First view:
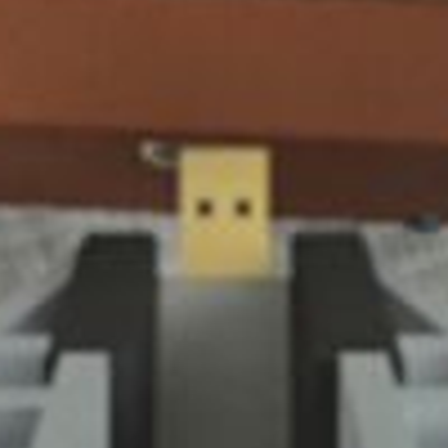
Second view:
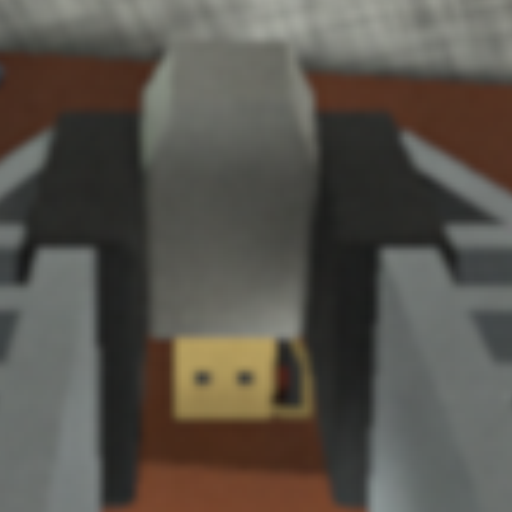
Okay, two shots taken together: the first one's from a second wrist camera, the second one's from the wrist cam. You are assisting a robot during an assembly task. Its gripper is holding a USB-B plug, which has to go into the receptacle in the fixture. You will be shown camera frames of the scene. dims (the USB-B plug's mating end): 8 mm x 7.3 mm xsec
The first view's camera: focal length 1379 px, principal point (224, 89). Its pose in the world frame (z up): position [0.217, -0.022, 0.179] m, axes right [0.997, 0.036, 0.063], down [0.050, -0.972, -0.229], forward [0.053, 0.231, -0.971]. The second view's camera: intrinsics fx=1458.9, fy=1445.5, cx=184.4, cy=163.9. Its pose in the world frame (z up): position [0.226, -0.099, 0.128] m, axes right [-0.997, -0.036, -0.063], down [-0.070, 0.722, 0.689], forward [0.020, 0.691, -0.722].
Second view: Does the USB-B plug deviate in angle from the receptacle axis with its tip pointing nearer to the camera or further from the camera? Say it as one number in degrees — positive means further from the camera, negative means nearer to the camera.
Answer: 0

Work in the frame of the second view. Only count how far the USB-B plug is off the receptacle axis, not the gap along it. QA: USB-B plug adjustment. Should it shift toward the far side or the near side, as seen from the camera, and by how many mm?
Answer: Far side, 2 mm

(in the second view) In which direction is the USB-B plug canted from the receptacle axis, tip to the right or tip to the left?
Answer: right

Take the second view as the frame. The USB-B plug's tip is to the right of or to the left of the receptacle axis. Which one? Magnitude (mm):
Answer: left, 3 mm

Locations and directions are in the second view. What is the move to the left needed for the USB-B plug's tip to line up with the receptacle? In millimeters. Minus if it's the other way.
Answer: -3
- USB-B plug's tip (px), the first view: (224, 155)
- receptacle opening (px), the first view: (195, 154)
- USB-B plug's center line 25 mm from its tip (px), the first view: (224, 424)
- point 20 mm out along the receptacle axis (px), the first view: (186, 364)
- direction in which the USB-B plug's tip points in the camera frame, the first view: [0.00, -0.97, 0.24]
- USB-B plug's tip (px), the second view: (221, 384)
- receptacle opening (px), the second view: (253, 369)
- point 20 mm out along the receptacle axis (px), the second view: (270, 211)
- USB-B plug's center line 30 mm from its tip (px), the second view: (229, 132)
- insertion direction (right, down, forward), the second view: [-0.04, 0.72, 0.69]
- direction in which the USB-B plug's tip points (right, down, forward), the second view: [0.00, 0.72, 0.69]
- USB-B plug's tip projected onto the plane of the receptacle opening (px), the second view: (221, 386)
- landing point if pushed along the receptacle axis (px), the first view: (224, 152)

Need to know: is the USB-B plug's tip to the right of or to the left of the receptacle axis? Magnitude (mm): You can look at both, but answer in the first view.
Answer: right, 3 mm

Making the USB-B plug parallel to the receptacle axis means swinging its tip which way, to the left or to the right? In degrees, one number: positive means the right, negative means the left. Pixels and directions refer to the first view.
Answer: 2

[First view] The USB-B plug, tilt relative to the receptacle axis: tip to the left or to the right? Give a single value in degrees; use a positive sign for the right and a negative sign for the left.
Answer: -2
